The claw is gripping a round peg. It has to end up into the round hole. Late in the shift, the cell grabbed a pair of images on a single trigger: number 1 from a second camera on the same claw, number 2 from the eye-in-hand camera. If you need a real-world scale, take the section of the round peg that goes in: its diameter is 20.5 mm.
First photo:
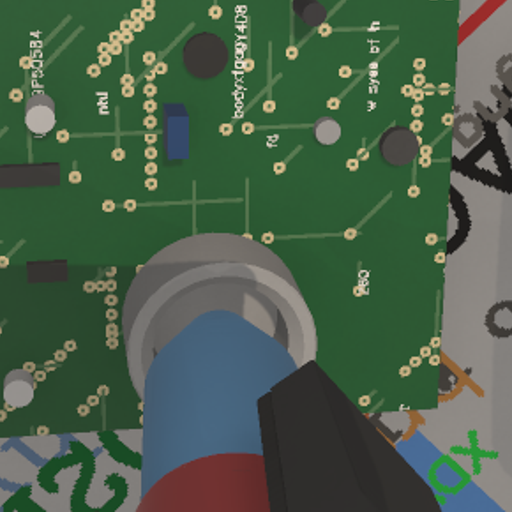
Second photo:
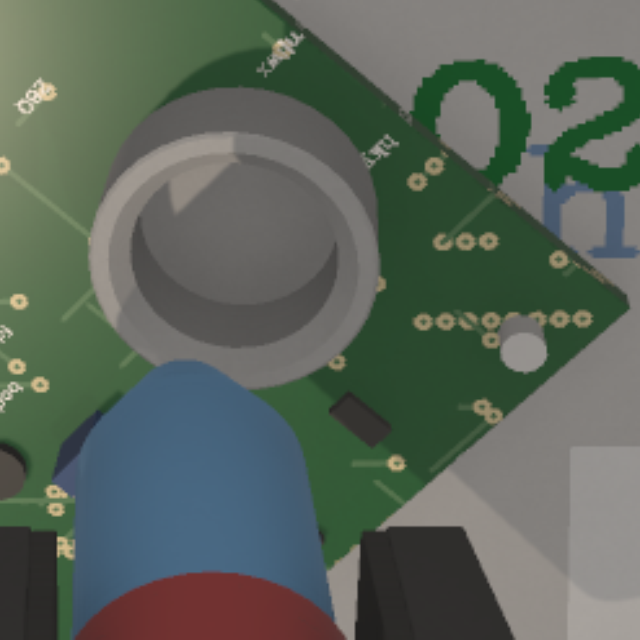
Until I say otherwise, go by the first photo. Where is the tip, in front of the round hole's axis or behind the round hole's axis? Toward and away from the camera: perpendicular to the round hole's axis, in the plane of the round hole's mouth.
in front
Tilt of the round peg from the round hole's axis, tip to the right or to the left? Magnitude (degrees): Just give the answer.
right, 7°
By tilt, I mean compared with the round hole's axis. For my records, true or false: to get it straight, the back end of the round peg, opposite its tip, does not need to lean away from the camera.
True
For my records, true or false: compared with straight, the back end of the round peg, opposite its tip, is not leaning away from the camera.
False
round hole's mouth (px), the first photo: (223, 352)
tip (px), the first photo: (218, 340)
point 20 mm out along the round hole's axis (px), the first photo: (245, 423)
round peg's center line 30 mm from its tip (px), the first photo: (229, 482)
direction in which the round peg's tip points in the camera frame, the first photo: [0.00, -0.35, 0.94]
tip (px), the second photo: (184, 403)
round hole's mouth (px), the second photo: (232, 266)
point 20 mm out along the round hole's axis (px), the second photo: (218, 372)
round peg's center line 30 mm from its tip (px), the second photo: (201, 613)
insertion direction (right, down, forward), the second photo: [0.13, -0.34, 0.93]
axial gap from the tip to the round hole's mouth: 13 mm
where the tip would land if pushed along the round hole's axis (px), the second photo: (195, 336)
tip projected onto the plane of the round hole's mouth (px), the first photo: (206, 301)
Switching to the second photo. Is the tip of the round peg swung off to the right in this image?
No.
